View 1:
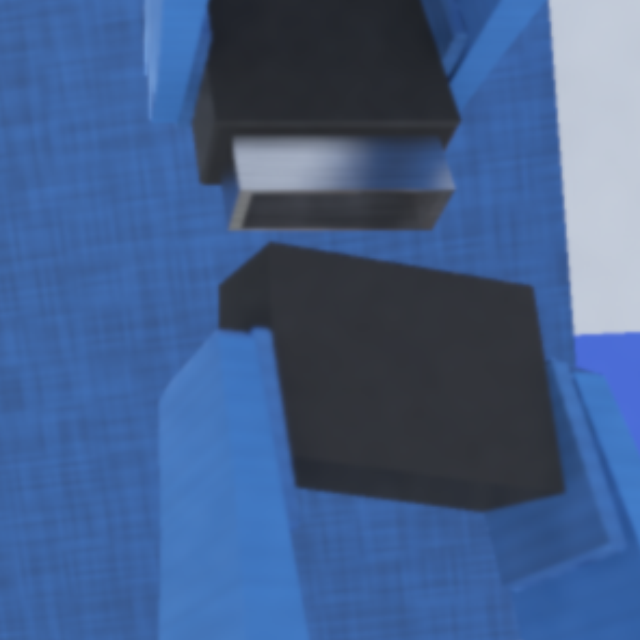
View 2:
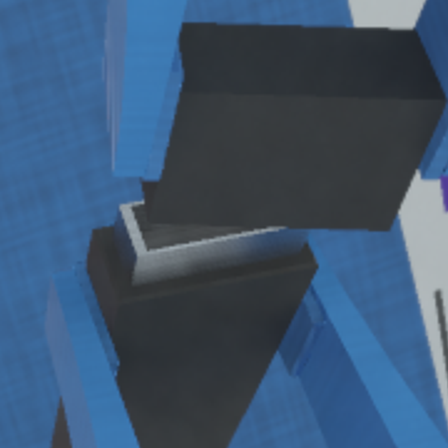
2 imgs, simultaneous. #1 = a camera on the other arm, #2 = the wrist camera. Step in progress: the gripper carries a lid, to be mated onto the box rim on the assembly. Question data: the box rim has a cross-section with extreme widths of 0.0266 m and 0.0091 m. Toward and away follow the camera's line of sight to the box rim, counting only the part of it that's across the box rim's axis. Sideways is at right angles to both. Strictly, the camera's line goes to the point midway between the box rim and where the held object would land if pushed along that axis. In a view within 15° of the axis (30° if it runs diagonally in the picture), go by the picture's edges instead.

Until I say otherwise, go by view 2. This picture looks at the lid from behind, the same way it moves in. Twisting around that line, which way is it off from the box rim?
Clockwise.

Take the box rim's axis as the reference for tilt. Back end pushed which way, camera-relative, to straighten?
Toward the camera.

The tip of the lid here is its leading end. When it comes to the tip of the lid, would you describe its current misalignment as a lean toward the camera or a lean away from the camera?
Toward

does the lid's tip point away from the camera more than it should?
no

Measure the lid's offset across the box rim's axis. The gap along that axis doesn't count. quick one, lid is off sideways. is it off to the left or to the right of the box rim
to the right

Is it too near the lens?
Yes
